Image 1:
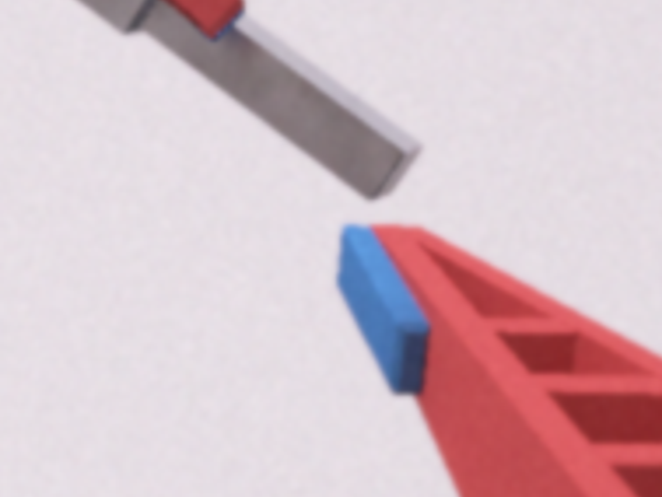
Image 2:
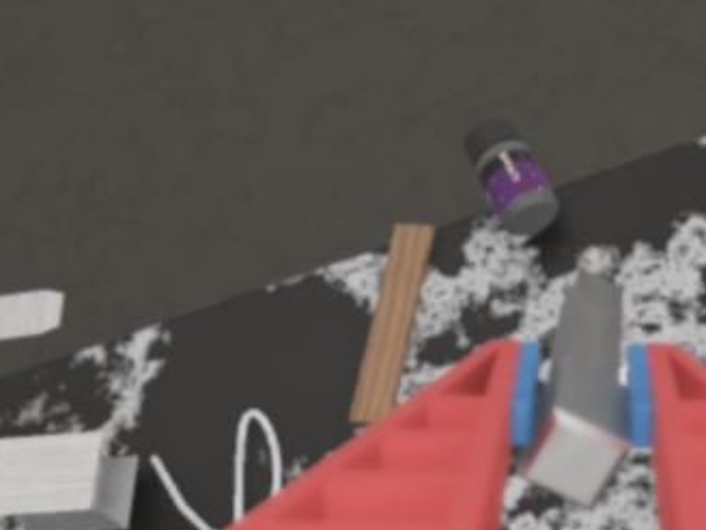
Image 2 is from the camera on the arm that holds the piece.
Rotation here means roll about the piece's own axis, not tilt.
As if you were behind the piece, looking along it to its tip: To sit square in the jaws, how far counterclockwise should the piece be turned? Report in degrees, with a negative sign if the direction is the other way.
26
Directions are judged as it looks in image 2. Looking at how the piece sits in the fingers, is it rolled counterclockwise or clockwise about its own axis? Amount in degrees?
26° clockwise
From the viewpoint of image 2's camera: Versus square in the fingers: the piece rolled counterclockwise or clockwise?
Clockwise
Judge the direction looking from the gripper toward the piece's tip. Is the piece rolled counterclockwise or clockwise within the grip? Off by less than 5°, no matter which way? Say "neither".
Clockwise
